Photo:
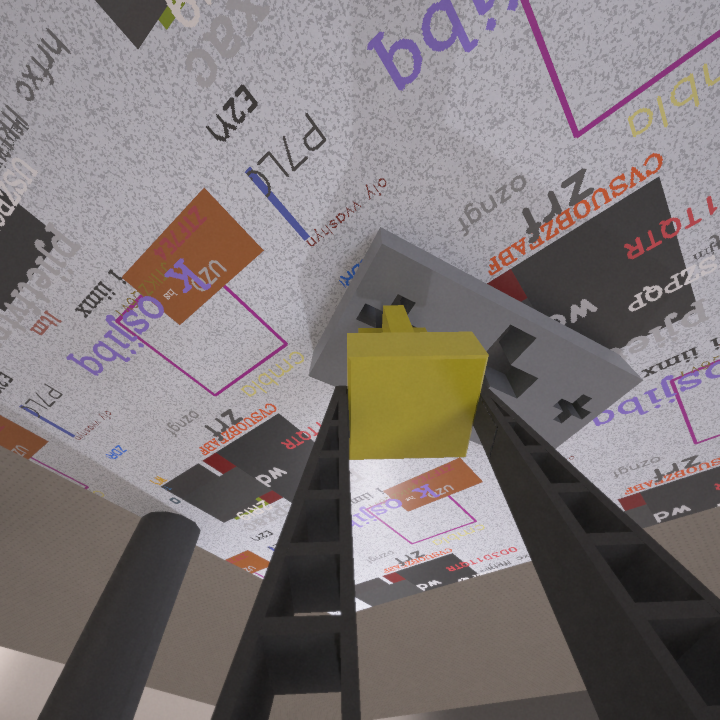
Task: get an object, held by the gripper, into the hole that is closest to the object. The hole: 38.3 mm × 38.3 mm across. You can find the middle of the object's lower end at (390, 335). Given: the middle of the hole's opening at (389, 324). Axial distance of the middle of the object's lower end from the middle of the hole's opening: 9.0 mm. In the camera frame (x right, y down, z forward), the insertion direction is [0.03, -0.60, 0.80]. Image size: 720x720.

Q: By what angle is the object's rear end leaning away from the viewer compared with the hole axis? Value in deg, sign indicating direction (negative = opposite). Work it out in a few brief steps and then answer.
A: Leading end at (390, 335)
50 mm back along its center line: (405, 385)
If it were straight, that would be at (396, 393)
The difference has a component of 7.3 px toward the viewer
At about 1.66 px/mm, that's 7.3 / 1.66 = 4.4 mm
Its rear end leans asin(4.4 / 50) = 5° that way, so its leading end points away from the viewer
So: -5
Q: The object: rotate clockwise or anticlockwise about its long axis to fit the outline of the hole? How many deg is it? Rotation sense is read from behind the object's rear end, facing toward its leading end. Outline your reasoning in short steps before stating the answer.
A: Across its leading end, its midline runs from (360, 335) to (421, 335)
Matched to the hole, that would run from (363, 323) to (417, 347)
So it's rolled about 26° anticlockwise
So: Clockwise, 26°
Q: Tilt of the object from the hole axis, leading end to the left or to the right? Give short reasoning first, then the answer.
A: Leading end at (390, 335)
50 mm back along its center line: (405, 385)
If it were straight, that would be at (396, 393)
The difference has a component of 9.0 px to the right
At about 2.21 px/mm, that's 9.0 / 2.21 = 4.1 mm
Its rear end leans asin(4.1 / 50) = 5° that way, so its leading end points to the left
So: Left
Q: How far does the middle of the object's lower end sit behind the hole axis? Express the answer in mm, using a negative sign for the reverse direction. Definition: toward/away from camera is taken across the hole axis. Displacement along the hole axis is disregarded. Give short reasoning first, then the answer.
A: Leading end at (390, 335), hole at (389, 324)
Gap along the axis ≈ 9.0 mm
Pushed straight in, it lands at (390, 327)
Its miss has a component of 2.6 px away from the viewer
Scale that way ≈ 1.47 px/mm
Offset = 2.6 / 1.47 = 1.8 mm
So: 1.8
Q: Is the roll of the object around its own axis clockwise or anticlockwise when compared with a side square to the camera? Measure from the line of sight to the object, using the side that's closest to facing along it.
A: Clockwise
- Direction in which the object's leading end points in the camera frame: [-0.04, -0.51, 0.86]
